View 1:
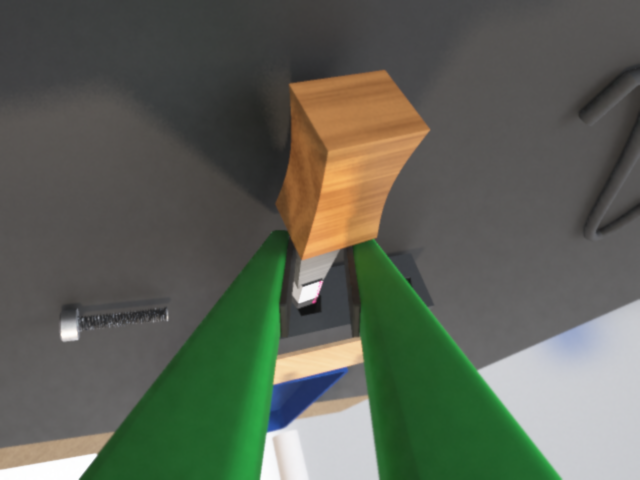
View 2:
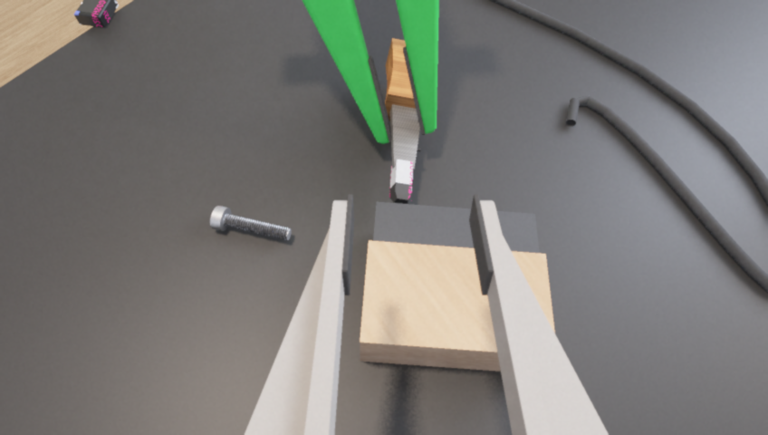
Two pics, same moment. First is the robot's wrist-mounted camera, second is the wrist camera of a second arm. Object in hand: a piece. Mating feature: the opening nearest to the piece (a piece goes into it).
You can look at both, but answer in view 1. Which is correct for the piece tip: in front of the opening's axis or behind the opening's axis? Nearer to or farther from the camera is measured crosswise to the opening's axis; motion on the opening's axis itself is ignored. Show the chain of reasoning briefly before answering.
View 1: leading end at (302, 301), opening at (309, 305)
View 2: leading end at (401, 201), opening at (409, 217)
Let g be the gap along the axis, d the offset away from view 1's camera, and s the offset to the right in view 1
s ≈ -3.1 mm
In view 1 it looks 0.5 mm out along the axis: 0.43 g + 0.9 d + 0.02 s = 0.5
In view 2 it looks 7.2 mm out along the axis: 0.87 g - 0.44 d + 0.22 s = 7.2
Solving: g = 7.6 mm, d = -3.0 mm
Final answer: In front
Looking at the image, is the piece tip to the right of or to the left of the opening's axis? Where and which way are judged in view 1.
Left
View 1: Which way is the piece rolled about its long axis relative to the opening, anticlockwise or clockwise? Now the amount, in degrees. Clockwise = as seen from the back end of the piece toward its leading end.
8° anticlockwise
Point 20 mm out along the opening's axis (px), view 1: (316, 283)
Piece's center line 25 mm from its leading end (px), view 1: (311, 271)
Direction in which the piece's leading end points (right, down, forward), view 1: [-0.16, 0.54, 0.83]
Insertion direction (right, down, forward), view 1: [-0.16, 0.54, 0.83]
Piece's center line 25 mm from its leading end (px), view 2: (403, 157)
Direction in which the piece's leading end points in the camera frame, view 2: [-0.06, 0.87, -0.49]
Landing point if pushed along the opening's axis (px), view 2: (400, 215)
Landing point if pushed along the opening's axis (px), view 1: (299, 309)
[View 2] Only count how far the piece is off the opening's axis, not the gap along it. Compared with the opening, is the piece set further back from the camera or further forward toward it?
Further forward
